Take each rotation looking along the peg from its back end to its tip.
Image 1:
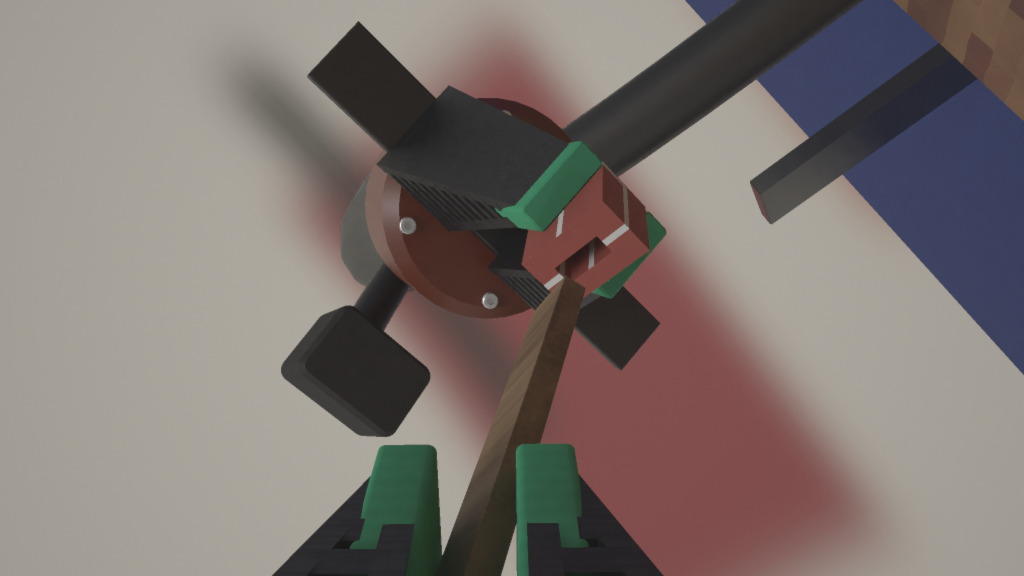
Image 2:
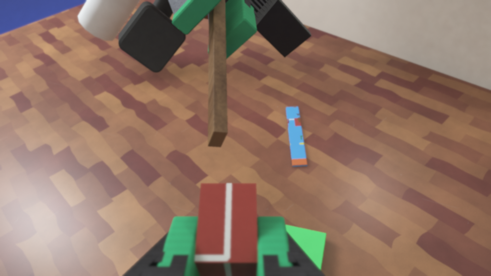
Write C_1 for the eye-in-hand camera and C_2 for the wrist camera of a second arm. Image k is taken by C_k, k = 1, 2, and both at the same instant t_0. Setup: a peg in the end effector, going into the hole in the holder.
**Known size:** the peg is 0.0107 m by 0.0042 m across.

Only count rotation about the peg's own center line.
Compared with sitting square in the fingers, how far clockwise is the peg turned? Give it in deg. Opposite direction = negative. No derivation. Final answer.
30
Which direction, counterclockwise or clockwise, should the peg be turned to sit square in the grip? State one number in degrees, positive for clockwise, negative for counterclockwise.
-30
